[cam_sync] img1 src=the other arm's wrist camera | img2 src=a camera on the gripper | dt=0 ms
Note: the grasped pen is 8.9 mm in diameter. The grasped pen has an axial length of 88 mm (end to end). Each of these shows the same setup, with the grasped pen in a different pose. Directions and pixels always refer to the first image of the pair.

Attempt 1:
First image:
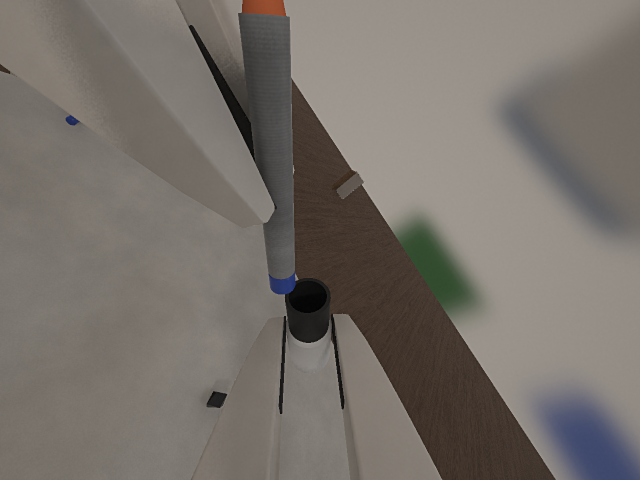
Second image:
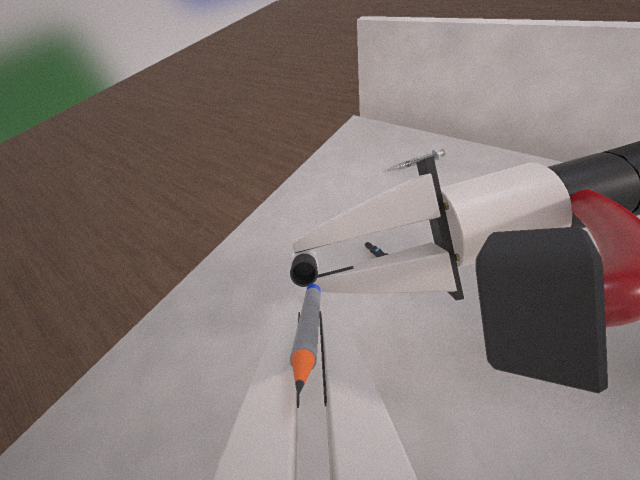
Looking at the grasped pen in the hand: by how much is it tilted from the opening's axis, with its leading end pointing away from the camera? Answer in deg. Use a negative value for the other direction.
-3
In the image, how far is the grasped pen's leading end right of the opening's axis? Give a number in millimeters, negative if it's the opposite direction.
-9.0
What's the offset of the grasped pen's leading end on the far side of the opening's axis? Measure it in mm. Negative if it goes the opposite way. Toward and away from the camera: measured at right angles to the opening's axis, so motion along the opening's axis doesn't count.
-3.0
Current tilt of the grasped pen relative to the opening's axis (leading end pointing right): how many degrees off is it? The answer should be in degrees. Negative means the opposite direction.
-3
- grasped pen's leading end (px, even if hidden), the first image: (282, 286)

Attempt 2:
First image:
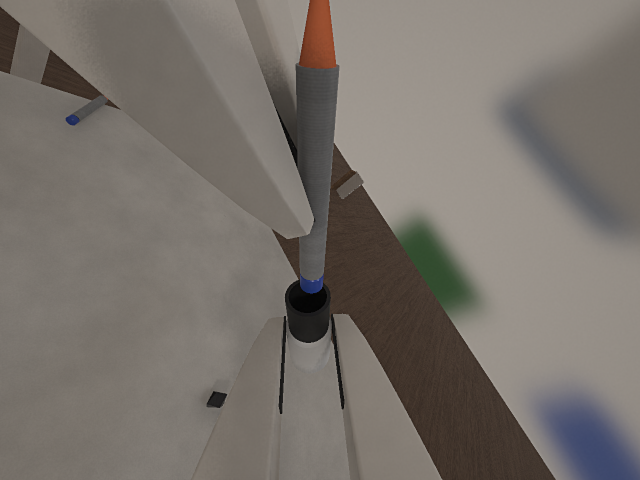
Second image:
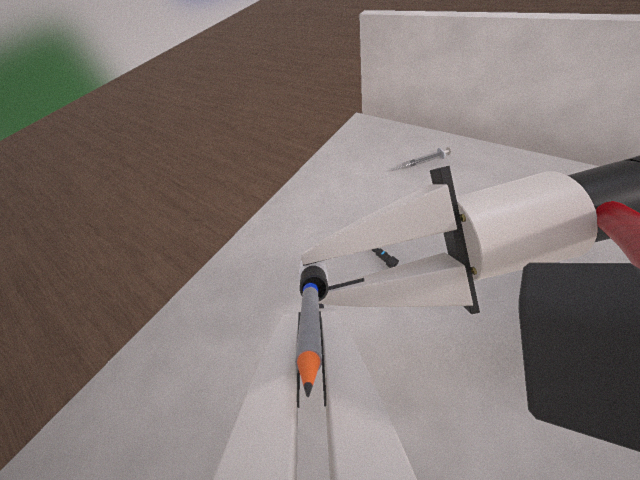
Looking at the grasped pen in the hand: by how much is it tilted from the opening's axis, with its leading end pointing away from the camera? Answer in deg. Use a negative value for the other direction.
-1
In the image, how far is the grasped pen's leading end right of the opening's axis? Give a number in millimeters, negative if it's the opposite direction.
1.6
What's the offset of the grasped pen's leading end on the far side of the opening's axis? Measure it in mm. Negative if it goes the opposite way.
2.0
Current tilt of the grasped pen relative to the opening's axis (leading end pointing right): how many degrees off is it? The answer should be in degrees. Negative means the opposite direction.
-2
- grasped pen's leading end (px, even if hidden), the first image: (311, 285)

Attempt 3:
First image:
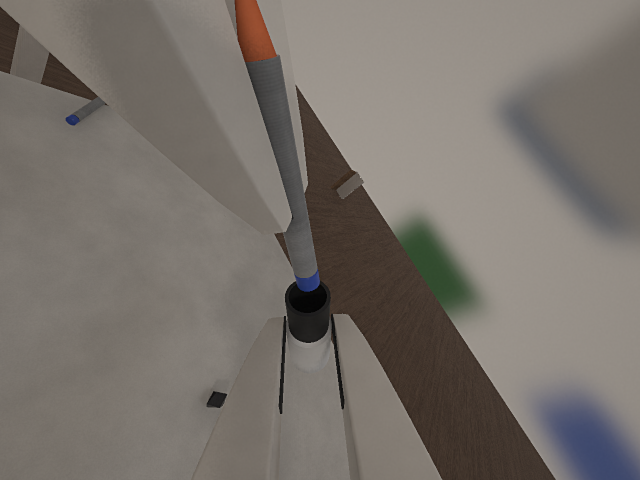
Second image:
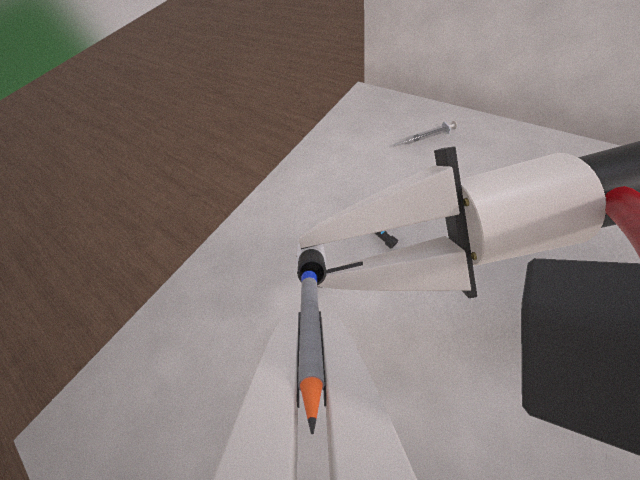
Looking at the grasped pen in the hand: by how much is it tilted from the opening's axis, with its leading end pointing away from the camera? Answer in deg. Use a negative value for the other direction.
-2
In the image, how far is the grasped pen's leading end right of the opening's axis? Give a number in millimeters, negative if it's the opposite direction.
0.5
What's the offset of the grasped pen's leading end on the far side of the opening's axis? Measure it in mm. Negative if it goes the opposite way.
1.8
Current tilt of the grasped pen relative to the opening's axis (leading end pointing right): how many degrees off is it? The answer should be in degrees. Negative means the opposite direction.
7
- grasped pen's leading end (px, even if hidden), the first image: (308, 283)
